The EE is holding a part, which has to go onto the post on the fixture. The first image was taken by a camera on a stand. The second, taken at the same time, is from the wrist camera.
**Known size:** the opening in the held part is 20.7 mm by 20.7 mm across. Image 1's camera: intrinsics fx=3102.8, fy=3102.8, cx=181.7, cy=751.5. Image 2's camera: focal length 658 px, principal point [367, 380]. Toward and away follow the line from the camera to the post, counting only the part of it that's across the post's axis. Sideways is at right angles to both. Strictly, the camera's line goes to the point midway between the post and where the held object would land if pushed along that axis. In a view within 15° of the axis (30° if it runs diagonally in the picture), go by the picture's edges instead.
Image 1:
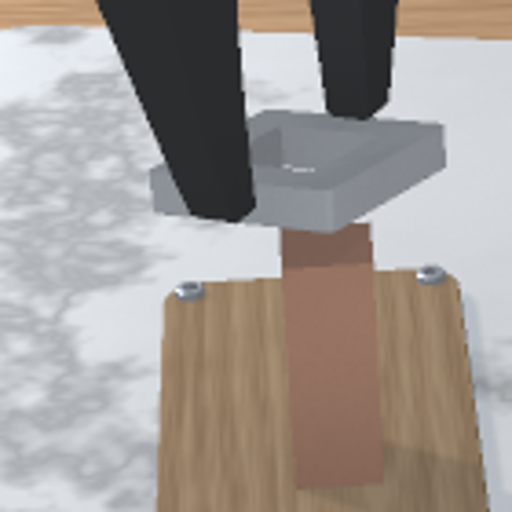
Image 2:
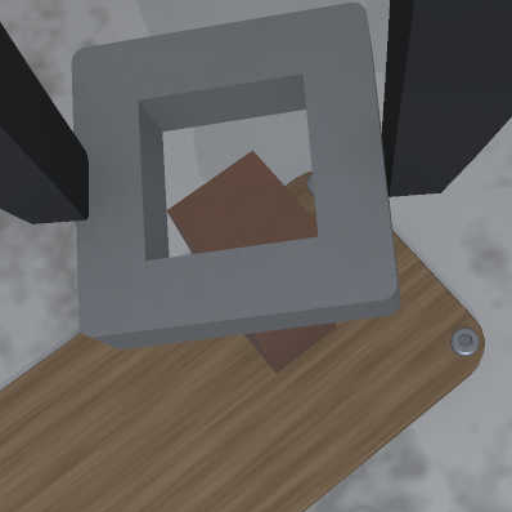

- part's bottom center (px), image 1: [300, 189]
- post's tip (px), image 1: [326, 245]
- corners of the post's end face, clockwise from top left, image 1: [279, 227], [370, 221], [374, 263], [281, 269]
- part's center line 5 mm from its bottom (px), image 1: [298, 161]
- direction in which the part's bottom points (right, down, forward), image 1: [0.11, 0.88, 0.46]
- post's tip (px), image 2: [241, 216]
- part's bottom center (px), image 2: [243, 193]
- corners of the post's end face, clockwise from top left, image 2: [166, 210], [252, 150], [317, 222], [229, 287]
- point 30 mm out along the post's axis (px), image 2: [183, 68]
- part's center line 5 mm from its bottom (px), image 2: [231, 175]
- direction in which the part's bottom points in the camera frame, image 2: [0.10, 0.16, 0.98]
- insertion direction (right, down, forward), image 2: [0.02, 0.27, 0.96]
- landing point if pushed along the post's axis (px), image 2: [258, 234]
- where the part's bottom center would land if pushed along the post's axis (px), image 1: [304, 247]

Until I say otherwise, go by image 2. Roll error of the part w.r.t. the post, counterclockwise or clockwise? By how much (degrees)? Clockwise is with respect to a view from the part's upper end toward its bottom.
clockwise, 34 deg

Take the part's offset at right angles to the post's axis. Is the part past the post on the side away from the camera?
No

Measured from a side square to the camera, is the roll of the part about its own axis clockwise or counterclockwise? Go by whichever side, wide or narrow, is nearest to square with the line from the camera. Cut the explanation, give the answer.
clockwise

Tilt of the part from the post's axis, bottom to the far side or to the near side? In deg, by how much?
far side, 4 deg

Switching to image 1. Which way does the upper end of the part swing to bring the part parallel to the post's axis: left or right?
right

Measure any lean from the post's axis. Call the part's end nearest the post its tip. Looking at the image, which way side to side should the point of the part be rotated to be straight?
Left
